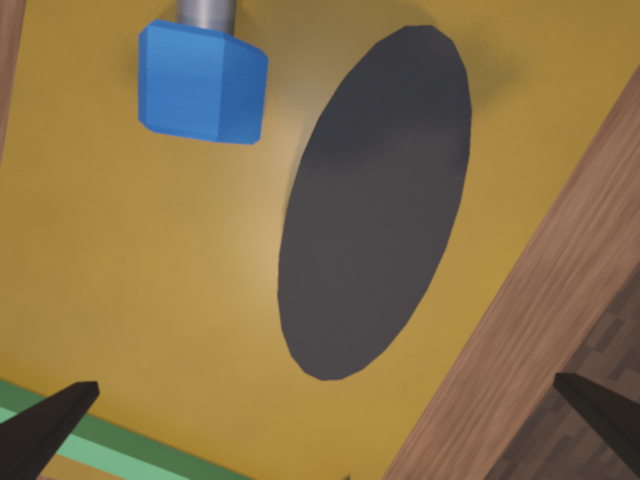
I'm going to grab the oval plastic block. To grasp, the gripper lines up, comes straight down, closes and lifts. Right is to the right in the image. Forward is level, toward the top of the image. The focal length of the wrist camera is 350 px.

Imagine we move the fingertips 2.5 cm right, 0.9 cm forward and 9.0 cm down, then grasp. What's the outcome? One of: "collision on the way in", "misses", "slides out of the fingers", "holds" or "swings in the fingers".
misses
